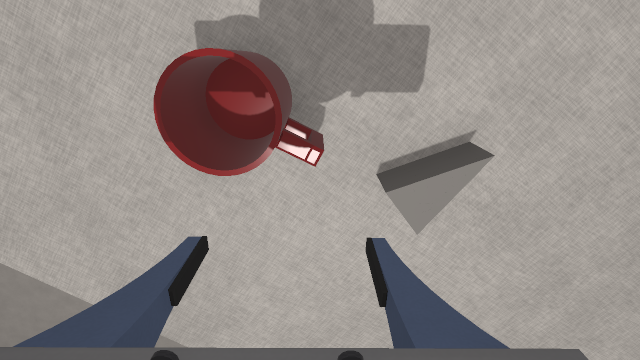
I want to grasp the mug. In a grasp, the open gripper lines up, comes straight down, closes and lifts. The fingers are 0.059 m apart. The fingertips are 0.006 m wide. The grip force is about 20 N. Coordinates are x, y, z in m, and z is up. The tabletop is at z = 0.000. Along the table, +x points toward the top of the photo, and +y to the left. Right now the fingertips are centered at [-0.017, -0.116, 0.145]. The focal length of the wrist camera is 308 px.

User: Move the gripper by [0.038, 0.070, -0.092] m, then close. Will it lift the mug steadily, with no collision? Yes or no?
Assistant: Yes
